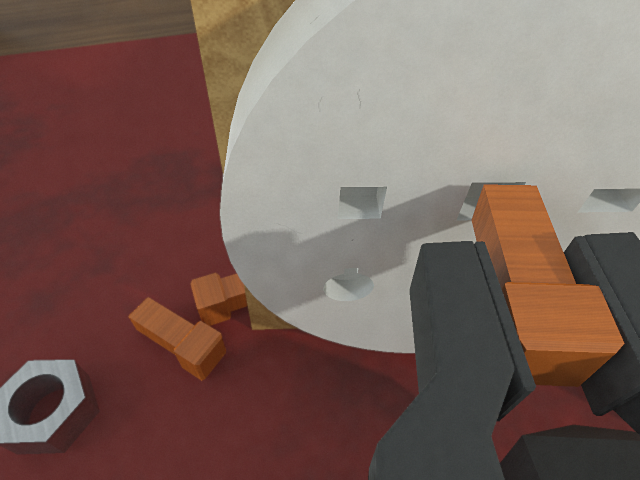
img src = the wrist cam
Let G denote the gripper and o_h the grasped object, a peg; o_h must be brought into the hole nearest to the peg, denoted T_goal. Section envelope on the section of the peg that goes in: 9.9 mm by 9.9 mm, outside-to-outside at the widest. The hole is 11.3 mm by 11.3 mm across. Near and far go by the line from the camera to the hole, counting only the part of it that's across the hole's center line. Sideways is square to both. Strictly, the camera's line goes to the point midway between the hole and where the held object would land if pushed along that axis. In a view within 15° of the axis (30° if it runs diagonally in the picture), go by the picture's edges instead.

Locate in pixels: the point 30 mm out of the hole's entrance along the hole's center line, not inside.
(543, 329)
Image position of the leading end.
(501, 200)
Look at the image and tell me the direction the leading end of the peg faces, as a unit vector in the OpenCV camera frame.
[0.06, -0.76, 0.65]
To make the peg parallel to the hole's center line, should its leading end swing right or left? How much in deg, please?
5° left
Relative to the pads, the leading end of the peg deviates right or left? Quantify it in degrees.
6° right
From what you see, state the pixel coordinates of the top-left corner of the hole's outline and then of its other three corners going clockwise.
(471, 182), (526, 182), (505, 219), (456, 220)
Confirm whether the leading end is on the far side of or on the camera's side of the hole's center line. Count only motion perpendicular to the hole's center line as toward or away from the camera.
camera's side
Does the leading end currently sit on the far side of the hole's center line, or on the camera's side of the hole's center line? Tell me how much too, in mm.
2.8 mm to the camera's side
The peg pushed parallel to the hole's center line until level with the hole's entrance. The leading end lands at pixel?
(496, 189)
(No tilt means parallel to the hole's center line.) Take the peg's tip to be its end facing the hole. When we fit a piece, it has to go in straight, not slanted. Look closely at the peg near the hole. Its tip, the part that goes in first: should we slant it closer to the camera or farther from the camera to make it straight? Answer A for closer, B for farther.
A
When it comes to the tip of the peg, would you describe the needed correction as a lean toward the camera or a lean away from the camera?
Toward
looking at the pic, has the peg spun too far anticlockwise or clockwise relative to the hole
anticlockwise
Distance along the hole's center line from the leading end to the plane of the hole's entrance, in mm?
3.2 mm
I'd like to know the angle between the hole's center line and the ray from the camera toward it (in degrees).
50
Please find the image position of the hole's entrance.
(489, 202)
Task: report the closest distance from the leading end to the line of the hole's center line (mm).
3.6
